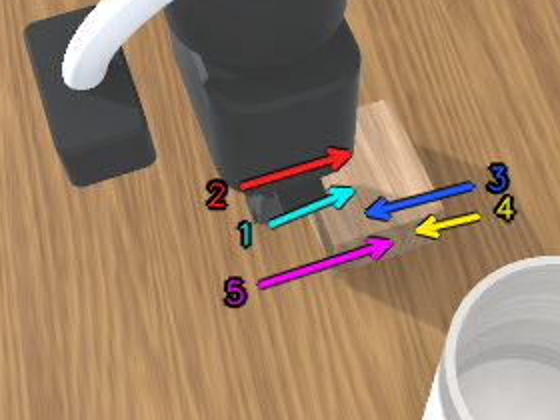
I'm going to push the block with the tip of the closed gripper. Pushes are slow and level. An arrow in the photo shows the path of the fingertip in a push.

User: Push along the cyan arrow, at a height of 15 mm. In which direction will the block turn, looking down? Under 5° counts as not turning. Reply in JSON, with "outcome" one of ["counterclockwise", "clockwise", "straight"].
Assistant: {"outcome": "straight"}

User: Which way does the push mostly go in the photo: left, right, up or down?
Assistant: right

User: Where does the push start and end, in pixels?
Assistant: From [271, 224] to [349, 191]
